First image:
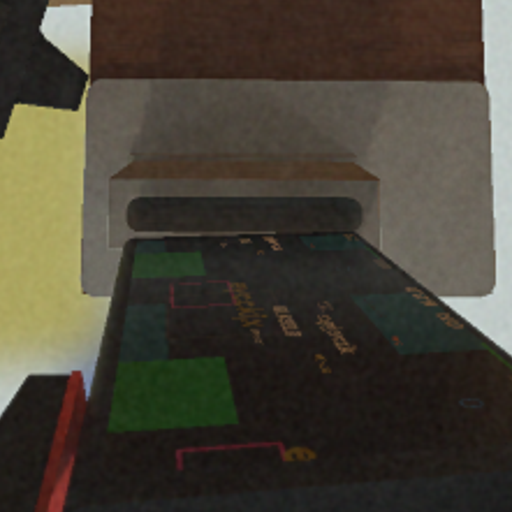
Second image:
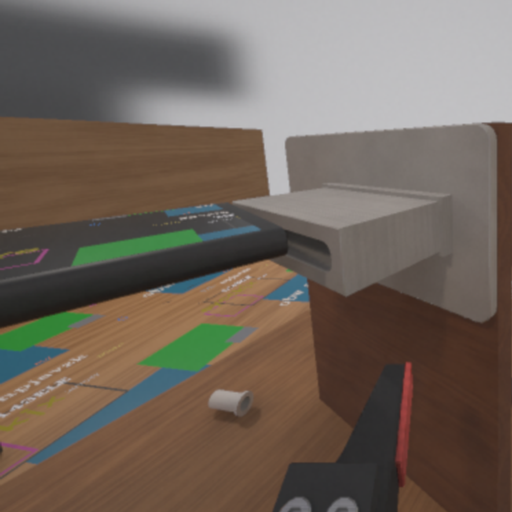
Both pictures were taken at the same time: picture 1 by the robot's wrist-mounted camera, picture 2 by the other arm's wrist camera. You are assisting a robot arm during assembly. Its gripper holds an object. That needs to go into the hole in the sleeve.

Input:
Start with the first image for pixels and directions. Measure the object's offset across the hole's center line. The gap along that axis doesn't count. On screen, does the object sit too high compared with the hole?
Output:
No

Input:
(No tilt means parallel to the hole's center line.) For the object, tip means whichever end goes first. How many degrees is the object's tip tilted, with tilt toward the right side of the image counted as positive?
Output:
-6°

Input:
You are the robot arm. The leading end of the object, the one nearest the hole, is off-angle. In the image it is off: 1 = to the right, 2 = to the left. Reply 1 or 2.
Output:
2
